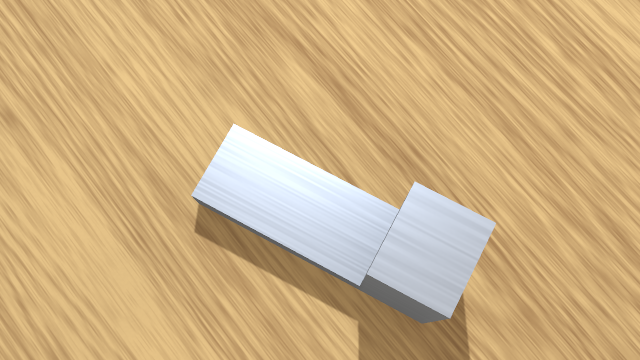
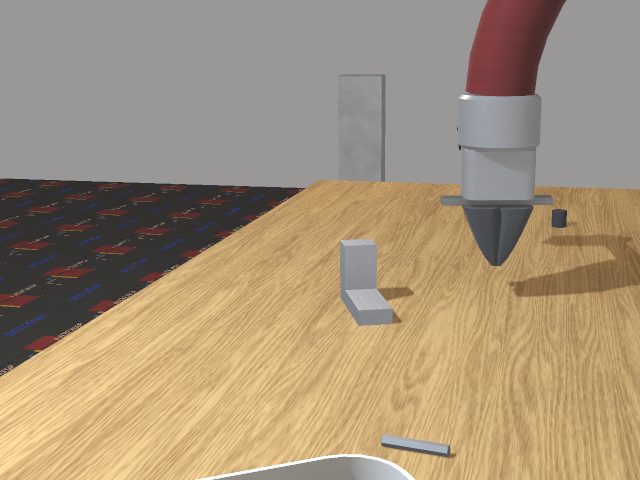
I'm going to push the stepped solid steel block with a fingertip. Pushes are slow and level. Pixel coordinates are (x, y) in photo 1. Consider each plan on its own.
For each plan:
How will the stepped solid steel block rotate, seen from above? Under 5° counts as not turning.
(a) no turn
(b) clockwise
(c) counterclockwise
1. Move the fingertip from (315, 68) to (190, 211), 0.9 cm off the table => c
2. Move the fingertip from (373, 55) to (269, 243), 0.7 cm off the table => c
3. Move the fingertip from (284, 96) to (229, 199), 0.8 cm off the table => c
